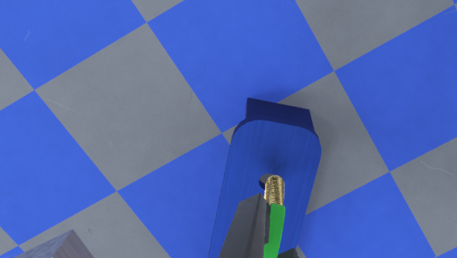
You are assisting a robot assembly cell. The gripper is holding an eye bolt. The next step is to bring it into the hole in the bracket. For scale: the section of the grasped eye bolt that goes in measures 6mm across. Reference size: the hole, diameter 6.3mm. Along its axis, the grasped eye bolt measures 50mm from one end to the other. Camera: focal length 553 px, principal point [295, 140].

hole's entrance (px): [268, 181]
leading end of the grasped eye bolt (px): [275, 183]
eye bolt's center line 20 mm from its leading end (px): [273, 208]
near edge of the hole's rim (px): [267, 173]
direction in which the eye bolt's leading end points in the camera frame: [-0.01, -0.29, 0.96]
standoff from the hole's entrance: 5.9 mm
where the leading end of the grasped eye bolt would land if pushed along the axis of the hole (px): [274, 174]
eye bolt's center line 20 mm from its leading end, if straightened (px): [277, 216]
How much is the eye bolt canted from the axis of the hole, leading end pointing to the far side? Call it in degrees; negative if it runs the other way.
+8
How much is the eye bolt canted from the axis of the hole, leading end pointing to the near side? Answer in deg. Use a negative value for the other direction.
-8
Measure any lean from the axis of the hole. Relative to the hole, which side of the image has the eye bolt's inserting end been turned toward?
Right
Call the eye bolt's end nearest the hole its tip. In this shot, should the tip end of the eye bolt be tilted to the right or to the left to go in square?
It should be tilted to the left.
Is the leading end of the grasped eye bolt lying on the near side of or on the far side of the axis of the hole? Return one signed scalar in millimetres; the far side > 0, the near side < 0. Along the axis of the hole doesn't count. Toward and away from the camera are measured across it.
-2.5
